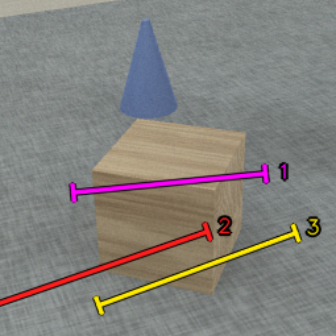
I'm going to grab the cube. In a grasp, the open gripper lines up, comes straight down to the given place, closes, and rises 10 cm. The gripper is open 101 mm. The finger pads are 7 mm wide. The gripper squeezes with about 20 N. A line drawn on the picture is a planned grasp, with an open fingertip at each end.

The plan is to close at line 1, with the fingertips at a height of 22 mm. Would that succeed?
No
